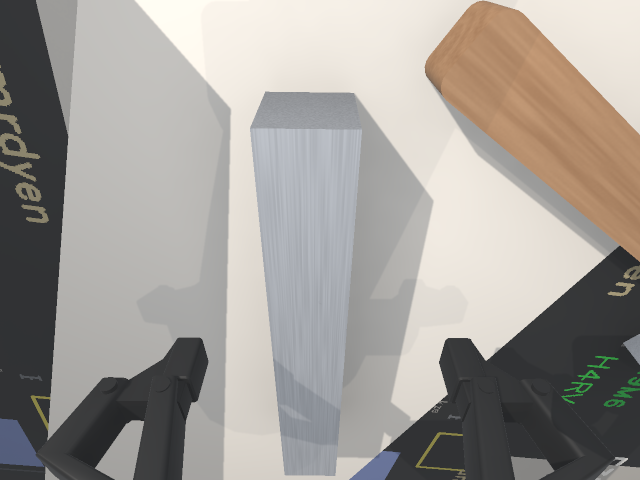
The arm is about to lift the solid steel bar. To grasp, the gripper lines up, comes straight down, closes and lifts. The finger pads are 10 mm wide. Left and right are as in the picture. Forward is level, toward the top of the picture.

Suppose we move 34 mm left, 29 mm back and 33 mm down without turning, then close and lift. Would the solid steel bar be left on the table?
Yes.

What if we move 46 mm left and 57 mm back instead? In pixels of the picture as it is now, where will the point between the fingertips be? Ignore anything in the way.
(211, 436)

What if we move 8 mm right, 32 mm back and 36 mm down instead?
(341, 330)

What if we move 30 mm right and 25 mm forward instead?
(427, 296)

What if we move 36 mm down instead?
(322, 275)

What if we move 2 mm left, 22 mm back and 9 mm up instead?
(317, 411)

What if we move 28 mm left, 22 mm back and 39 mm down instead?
(259, 308)

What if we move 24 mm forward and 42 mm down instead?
(323, 219)
